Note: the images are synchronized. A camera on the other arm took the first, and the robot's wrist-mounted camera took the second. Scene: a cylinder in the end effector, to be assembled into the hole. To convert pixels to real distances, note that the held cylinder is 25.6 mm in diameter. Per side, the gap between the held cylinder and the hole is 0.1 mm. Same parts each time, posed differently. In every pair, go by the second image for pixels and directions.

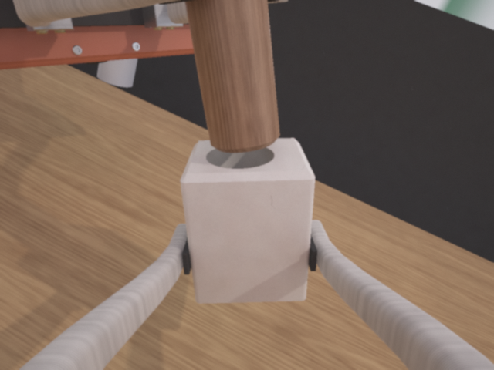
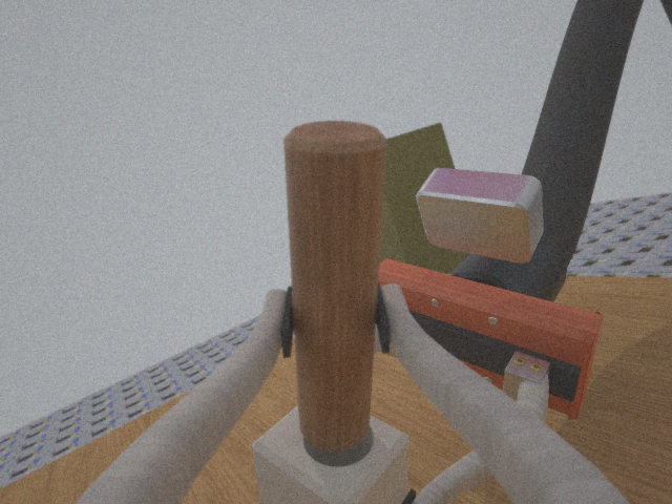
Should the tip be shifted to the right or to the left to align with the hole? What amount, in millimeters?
Right, 1.3 mm

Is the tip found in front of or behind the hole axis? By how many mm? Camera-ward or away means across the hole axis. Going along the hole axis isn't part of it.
Behind, 1.8 mm

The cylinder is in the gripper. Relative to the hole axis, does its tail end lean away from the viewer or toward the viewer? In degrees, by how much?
Toward, 7°
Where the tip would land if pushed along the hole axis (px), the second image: [334, 433]
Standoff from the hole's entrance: 4.7 mm

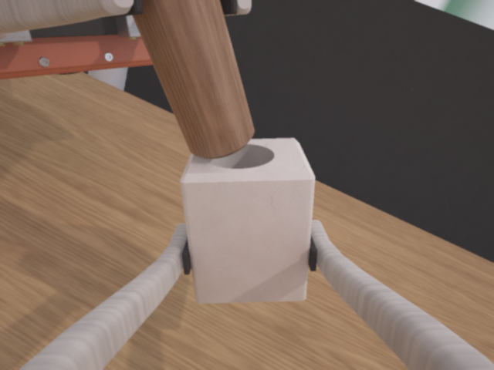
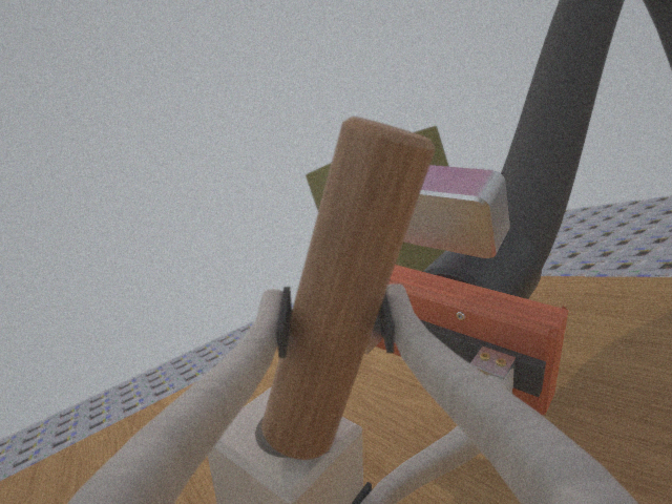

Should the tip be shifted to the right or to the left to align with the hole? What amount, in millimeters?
Left, 2.0 mm

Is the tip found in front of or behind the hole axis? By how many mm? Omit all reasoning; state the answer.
In front, 7.0 mm
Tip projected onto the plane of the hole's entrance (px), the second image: [297, 442]
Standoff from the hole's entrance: 4.2 mm

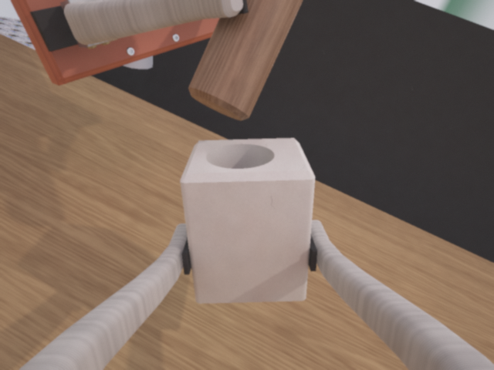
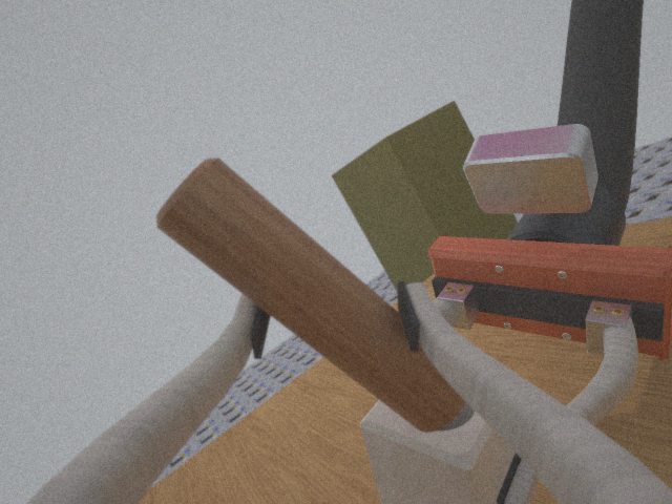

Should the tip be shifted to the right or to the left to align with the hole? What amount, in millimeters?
Left, 0.9 mm

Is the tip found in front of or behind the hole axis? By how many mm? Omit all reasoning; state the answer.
In front, 14.4 mm
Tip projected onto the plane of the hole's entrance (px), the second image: [448, 433]
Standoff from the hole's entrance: 15.3 mm
